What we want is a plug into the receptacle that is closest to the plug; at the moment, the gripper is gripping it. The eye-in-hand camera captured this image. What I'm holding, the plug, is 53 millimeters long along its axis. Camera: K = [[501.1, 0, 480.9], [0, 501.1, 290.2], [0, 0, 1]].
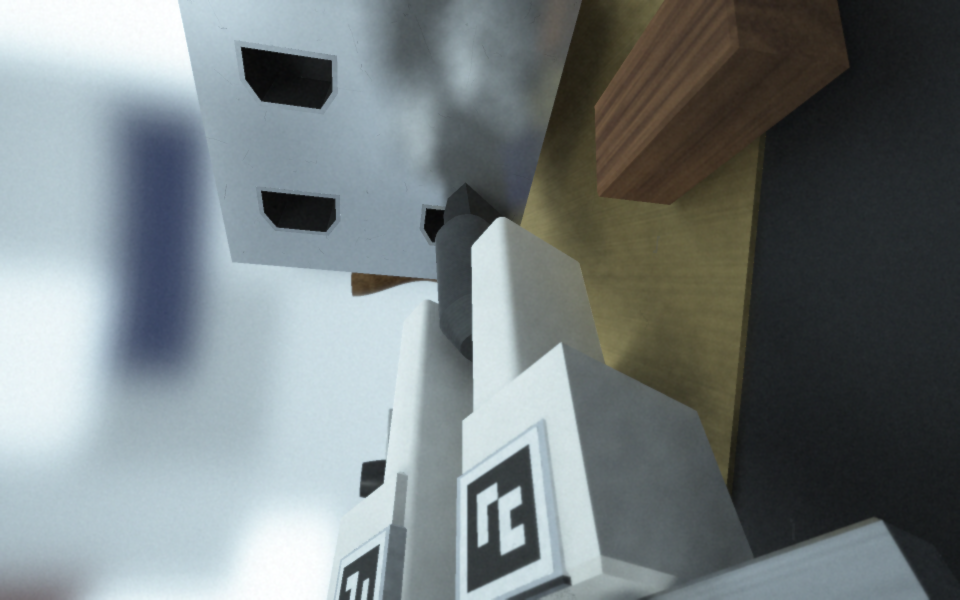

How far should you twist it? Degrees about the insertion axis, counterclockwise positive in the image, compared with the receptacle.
+37.3
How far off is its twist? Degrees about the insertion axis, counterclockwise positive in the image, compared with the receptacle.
-37.3
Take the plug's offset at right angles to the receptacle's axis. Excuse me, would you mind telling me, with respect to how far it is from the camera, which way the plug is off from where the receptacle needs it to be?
Too near the camera
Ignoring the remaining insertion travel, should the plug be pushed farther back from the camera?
Yes.
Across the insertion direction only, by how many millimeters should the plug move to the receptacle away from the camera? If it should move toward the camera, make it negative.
+4 mm
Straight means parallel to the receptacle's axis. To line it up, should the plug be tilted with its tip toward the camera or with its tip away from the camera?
Tilt it 3.2° with its tip toward the camera.
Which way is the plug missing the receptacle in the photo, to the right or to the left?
It's missing it to the right.
